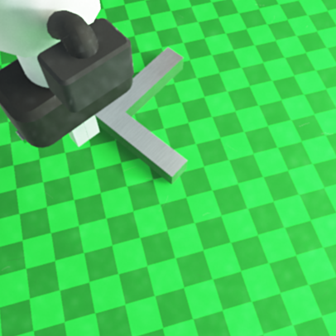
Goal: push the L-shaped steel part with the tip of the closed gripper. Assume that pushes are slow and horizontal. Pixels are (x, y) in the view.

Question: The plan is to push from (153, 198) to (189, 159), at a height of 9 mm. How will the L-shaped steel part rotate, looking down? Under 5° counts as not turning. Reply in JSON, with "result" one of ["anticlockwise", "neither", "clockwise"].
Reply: {"result": "anticlockwise"}
